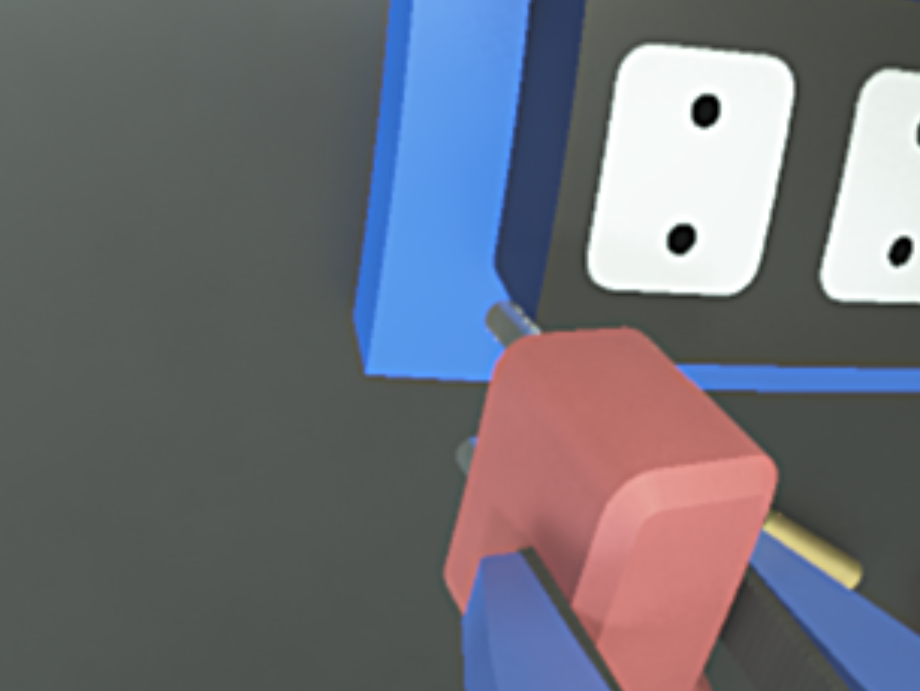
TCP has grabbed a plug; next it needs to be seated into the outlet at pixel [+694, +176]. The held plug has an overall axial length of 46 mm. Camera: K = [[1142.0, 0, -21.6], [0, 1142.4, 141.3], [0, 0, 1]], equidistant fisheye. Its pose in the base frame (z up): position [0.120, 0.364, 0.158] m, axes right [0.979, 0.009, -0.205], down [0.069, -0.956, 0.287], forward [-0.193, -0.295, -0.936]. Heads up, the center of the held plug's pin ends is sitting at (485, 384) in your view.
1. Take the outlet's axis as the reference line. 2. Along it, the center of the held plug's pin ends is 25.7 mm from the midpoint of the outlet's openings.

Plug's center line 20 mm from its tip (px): (552, 474)
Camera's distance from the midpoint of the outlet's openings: 17.1 cm
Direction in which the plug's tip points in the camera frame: [0.00, -0.31, 0.95]
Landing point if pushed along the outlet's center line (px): (450, 297)
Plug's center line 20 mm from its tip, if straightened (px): (518, 472)

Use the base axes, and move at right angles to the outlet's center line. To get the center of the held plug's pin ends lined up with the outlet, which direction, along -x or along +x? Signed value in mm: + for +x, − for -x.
34

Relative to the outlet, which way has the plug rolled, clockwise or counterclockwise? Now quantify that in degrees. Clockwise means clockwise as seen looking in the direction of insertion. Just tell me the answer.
0°

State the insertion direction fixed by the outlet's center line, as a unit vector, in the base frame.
[0.00, 0.00, -1.00]

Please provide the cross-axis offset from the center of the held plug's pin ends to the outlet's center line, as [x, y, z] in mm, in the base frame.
[34.2, 20.6, 0.0]

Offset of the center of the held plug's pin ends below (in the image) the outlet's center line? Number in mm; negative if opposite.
20

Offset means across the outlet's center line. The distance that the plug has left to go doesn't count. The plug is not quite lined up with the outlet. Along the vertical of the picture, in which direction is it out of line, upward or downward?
Downward

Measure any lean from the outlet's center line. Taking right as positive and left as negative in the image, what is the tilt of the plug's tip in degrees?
-12°

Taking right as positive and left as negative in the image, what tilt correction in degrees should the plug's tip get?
12°

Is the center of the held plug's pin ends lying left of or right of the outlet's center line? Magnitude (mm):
34 mm left

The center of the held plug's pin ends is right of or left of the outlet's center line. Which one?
Left
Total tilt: 12°
